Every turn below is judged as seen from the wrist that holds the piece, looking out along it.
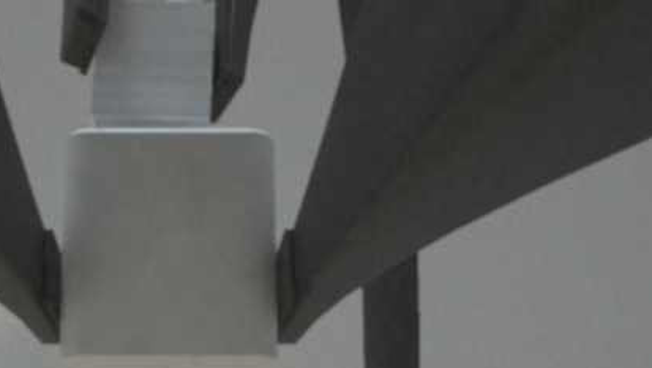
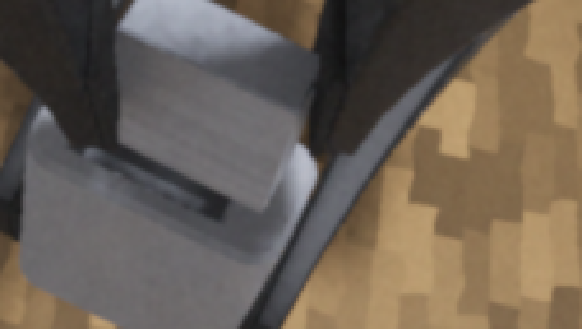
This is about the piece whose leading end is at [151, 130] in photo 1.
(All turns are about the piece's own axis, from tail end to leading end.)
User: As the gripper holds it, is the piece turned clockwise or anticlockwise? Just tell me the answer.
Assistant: clockwise
